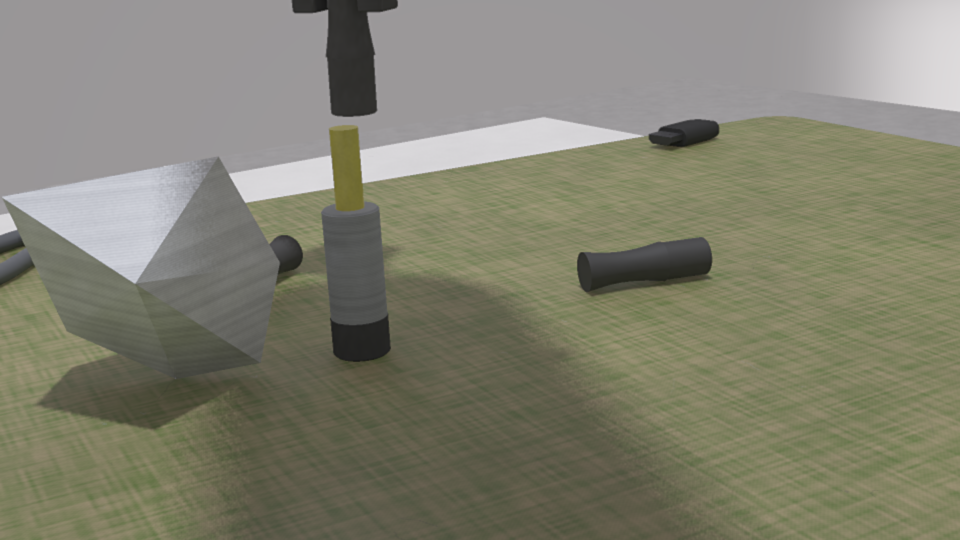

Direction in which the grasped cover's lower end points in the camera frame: [0.04, 0.96, 0.29]
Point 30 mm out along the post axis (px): (333, 11)
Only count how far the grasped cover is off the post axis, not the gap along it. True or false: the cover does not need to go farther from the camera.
False
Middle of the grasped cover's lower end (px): (354, 112)
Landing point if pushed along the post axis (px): (355, 130)
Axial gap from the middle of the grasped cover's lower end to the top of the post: 4 mm
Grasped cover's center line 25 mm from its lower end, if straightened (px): (346, 14)
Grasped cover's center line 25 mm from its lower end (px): (347, 14)
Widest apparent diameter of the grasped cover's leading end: 46 px
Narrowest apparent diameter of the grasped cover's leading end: 8 px
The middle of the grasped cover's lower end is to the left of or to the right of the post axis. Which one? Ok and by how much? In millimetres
Right, 3 mm
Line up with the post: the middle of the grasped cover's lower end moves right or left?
Left
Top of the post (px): (343, 127)
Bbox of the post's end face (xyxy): [328, 124, 358, 130]
